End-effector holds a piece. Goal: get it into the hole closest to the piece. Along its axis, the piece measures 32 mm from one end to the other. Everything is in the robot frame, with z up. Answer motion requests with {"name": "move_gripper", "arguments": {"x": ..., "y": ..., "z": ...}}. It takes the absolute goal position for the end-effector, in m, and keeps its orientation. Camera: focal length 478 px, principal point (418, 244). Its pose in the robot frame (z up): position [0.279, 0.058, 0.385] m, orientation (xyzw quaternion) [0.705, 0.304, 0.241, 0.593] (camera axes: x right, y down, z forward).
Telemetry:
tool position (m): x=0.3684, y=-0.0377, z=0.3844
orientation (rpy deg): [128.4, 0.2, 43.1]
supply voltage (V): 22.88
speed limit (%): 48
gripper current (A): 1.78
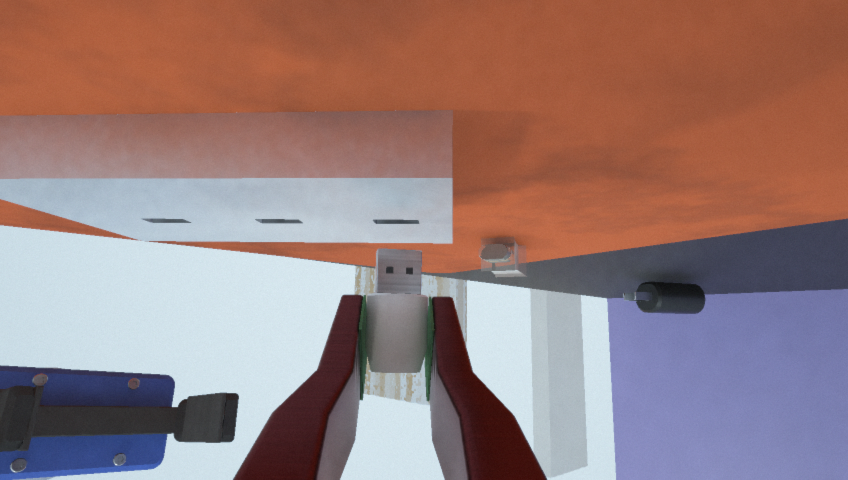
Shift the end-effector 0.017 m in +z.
{"name": "move_gripper", "arguments": {"x": 0.3684, "y": -0.0377, "z": 0.4014}}
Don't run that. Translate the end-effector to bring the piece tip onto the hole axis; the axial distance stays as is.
{"name": "move_gripper", "arguments": {"x": 0.3691, "y": -0.0400, "z": 0.3844}}
